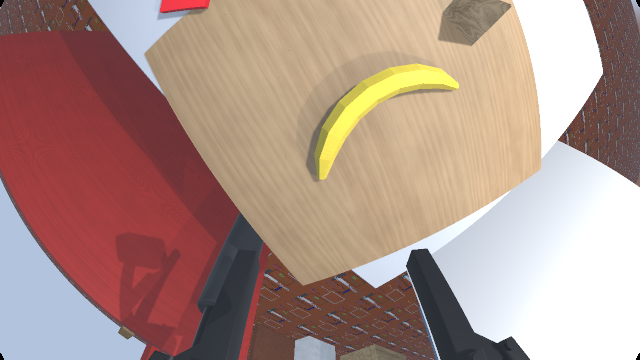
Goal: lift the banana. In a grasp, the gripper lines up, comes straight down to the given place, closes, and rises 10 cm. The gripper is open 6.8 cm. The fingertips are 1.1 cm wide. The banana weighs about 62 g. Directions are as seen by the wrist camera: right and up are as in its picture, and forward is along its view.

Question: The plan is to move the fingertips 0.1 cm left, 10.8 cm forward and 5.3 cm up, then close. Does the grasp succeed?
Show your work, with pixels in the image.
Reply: Open fingertips: [288, 160] and [364, 161]
Their height above the table: 2.8 cm
Way in: clear.
Between the pads: nothing. They close 0.8 cm short of it.
Answer: No
